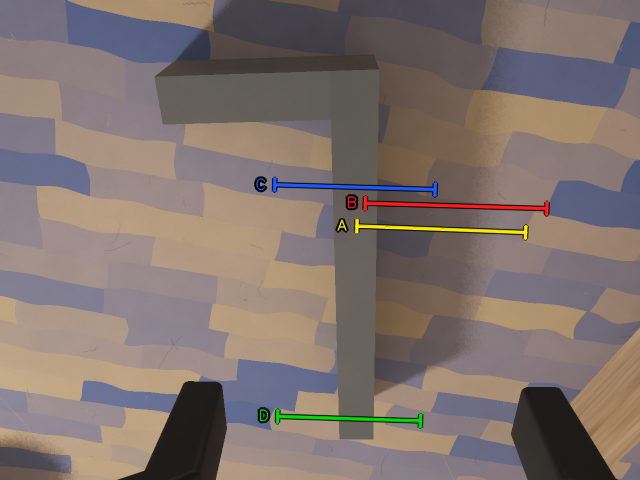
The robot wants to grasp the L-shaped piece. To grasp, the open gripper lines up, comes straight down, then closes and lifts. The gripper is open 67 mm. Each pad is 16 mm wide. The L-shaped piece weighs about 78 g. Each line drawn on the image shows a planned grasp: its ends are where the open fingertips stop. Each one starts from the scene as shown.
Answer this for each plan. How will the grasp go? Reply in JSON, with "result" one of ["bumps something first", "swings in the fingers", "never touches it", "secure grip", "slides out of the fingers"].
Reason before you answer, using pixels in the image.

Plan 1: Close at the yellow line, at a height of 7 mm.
Open fingertips: (356, 226) and (525, 232)
Way in: a finger hits the L-shaped piece at (354, 266).
Answer: {"result": "bumps something first"}

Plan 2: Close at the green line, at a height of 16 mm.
Open fingertips: (277, 416) and (420, 420)
Way in: clear.
The fingers overlap it by 10 mm from their tips.
Width at the pads: 15 mm
Once gripped, the pads press on it head-on.
Weight: about 78 g
Center of mass: (331, 231), 98 mm horizontally from the middle of where it's gripped
The pads can hold that.
Answer: {"result": "secure grip"}
